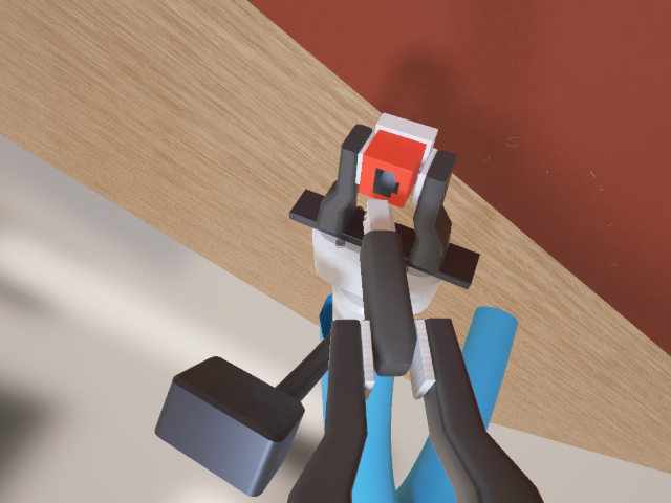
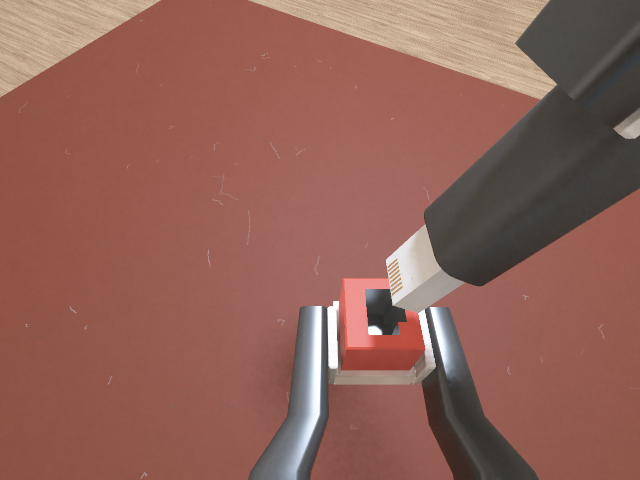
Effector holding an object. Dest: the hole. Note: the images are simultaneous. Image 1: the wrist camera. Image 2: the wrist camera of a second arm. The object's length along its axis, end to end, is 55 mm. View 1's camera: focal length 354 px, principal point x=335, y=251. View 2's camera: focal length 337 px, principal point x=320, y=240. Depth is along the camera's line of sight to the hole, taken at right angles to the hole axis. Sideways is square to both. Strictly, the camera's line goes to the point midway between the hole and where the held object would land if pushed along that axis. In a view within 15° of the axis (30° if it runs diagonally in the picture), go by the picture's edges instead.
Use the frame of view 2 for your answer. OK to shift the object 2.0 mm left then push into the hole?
No. Tilt the object's tail end 23° left and 15° toward the camera, pivoting on its tip. Then make that move, and push it straight in.
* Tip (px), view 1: x=374, y=211
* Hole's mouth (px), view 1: x=383, y=183
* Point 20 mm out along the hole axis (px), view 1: x=361, y=222
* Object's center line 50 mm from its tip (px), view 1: x=391, y=352
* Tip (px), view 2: x=400, y=286
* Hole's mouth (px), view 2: x=381, y=310
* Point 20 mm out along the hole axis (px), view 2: x=397, y=266
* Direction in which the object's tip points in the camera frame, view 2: [-0.47, 0.58, 0.67]
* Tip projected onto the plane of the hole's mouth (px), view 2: x=389, y=313
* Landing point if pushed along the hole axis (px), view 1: x=388, y=186
